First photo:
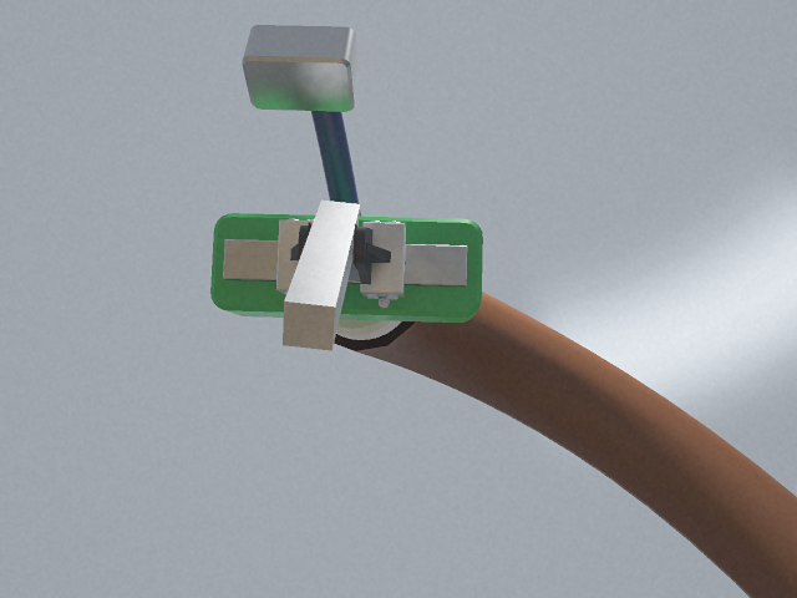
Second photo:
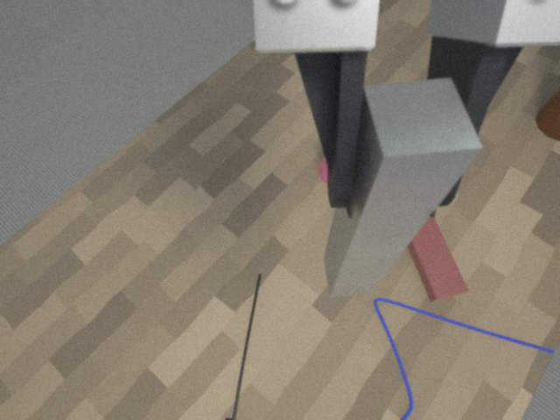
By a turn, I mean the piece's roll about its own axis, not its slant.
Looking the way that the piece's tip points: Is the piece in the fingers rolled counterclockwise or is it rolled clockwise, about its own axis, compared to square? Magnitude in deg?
counterclockwise, 5.2°

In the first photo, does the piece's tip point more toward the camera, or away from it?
toward

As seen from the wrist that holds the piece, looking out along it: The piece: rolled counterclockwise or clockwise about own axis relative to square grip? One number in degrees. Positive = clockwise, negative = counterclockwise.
-5.2

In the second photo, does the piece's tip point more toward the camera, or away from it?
away

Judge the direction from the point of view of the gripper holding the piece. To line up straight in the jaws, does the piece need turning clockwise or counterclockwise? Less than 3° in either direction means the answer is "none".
clockwise

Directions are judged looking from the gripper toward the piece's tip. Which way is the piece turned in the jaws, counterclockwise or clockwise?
counterclockwise
